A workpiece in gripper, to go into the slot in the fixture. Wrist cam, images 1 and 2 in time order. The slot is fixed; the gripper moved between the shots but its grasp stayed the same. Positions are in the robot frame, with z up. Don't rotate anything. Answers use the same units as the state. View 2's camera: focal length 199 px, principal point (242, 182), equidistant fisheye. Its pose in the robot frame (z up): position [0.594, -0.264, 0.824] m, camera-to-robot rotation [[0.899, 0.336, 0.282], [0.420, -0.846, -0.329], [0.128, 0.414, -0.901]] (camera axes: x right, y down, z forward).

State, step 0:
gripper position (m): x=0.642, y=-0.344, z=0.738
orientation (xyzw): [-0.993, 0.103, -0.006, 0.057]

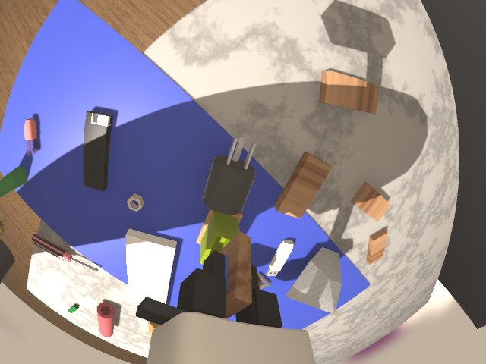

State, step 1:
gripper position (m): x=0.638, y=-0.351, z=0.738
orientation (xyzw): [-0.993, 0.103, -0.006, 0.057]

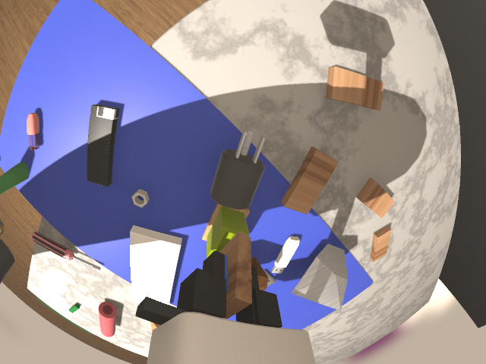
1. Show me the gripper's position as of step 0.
x=0.642, y=-0.344, z=0.738
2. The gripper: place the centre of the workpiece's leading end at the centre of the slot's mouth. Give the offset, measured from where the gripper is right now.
x=-0.001, y=-0.011, z=-0.008
